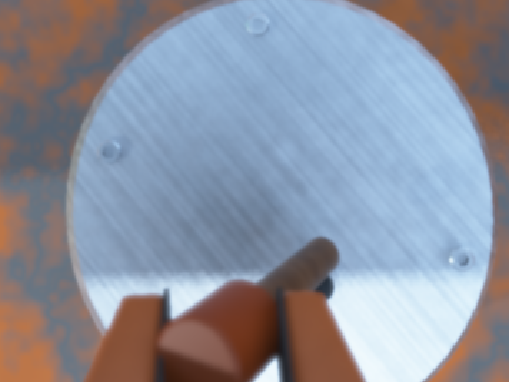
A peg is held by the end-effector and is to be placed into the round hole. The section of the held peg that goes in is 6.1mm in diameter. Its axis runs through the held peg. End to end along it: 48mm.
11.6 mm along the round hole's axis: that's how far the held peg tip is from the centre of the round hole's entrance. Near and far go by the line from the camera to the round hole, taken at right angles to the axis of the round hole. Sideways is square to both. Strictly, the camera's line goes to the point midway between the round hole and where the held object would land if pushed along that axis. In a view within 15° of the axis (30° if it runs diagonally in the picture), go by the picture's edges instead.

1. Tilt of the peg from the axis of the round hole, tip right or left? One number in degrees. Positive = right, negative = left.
+24
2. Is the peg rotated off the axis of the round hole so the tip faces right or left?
Right
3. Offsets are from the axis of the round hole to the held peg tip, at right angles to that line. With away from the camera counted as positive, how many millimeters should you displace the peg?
8.0 mm
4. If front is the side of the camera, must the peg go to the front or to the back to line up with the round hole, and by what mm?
To the back, 8.0 mm.
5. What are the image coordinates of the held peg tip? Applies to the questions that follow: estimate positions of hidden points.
[324, 253]
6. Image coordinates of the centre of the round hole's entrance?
[318, 287]
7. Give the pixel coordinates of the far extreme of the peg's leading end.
[330, 265]
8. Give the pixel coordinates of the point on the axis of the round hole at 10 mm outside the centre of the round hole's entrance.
[327, 303]
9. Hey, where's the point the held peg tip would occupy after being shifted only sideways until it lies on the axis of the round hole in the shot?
[328, 307]
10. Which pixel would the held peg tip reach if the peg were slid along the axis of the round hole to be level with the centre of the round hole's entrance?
[314, 238]
